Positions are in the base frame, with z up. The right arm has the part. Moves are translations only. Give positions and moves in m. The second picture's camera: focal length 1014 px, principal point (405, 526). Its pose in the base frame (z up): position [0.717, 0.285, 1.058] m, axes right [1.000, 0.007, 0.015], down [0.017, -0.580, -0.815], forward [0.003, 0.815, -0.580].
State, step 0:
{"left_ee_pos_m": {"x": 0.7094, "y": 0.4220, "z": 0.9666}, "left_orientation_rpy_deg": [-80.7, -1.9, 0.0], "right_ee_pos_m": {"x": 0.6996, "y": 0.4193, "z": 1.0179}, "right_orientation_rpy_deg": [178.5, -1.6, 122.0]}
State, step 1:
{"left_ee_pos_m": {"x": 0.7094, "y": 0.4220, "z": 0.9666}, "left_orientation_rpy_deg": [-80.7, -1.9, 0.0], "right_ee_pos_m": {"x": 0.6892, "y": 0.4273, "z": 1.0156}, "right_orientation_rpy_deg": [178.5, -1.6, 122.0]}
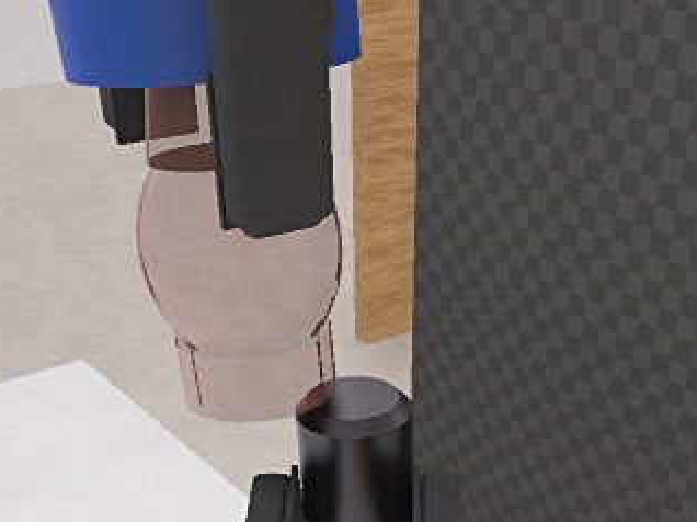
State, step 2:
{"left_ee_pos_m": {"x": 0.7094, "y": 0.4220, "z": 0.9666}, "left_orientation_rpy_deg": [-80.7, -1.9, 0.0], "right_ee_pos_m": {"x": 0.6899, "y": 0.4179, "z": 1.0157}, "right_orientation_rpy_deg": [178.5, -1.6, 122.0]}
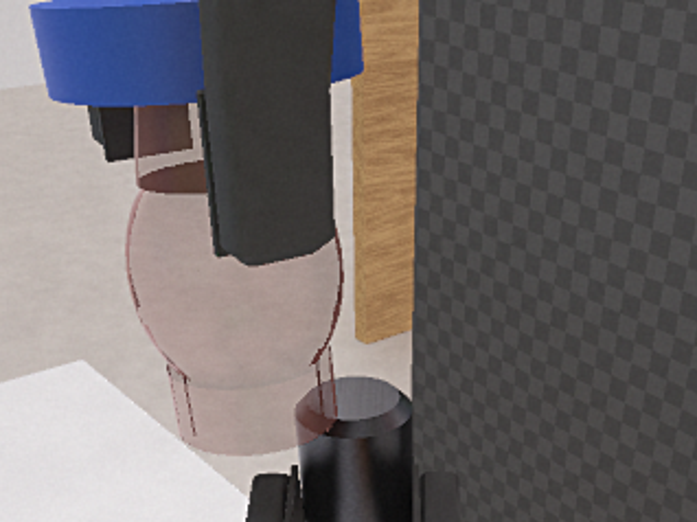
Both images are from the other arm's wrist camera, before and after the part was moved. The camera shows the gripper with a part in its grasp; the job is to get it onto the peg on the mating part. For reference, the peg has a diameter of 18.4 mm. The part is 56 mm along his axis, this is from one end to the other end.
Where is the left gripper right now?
{"x": 0.7094, "y": 0.4220, "z": 0.9666}
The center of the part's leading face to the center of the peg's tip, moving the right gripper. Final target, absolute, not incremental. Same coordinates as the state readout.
{"x": 0.7032, "y": 0.4271, "z": 1.0150}
